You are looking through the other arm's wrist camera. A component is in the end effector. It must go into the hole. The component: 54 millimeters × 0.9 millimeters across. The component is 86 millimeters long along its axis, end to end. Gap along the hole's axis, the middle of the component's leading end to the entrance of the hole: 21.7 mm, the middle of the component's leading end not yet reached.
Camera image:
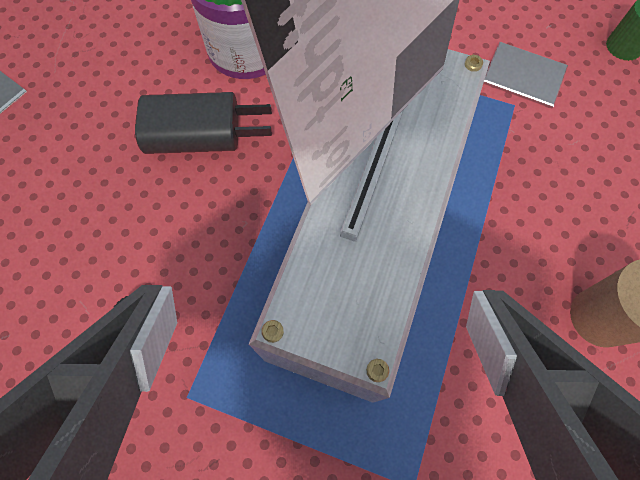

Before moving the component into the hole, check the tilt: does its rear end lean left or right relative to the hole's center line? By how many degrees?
Left, 5°
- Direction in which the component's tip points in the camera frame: [0.10, 0.29, 0.95]
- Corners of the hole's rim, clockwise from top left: (399, 89), (404, 91), (353, 227), (348, 225)

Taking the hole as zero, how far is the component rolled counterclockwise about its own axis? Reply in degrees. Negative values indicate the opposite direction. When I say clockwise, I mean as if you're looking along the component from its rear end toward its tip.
-23

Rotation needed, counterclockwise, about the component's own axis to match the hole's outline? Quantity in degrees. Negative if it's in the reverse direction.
+23

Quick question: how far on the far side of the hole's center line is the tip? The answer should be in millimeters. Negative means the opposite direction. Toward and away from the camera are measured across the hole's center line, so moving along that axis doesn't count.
-7
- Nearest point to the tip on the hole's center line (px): (387, 113)
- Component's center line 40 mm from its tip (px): (381, 28)
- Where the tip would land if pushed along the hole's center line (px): (369, 173)
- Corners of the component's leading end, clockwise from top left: (437, 70), (439, 72), (314, 201), (312, 199)

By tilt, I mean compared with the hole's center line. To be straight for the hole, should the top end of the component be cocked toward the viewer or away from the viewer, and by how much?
Away from the viewer, 5°

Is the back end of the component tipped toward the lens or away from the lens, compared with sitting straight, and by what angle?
Toward the lens, 5°
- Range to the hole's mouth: 15.4 cm
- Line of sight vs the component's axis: 29°
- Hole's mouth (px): (378, 154)
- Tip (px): (377, 134)
